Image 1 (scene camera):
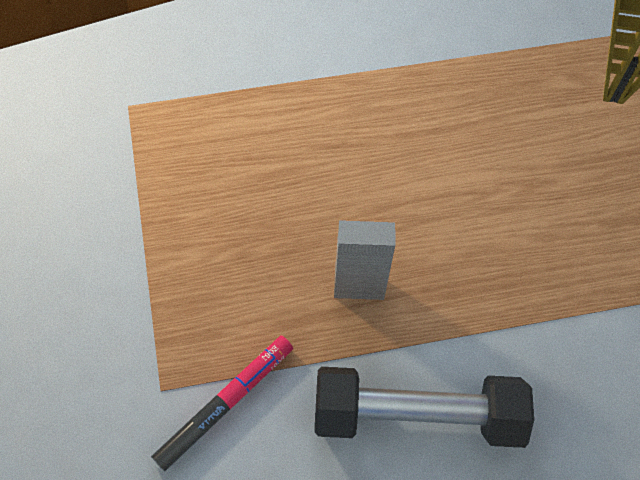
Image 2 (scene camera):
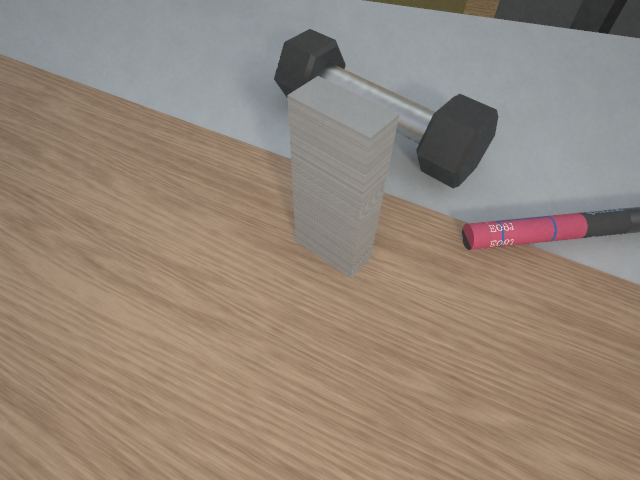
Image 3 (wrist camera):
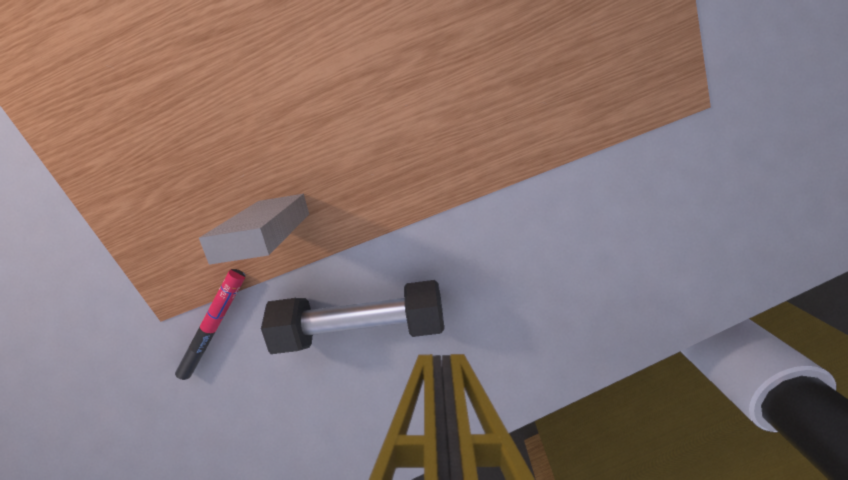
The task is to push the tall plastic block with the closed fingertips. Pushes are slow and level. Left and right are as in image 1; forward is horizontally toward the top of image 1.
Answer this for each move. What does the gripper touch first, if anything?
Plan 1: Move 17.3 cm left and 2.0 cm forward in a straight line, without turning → Nothing
